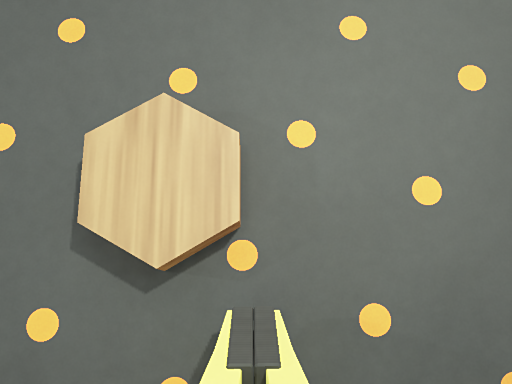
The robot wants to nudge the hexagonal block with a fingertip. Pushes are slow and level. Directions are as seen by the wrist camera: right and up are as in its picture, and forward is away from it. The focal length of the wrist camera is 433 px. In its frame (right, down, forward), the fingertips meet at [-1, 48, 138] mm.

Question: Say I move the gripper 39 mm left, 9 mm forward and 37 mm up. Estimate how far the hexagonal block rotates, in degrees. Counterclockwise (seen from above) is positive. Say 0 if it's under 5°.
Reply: -31

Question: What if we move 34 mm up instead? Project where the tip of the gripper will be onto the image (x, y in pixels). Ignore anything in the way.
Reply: [253, 233]

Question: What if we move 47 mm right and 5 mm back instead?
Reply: [405, 346]

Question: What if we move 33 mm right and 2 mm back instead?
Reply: [358, 342]
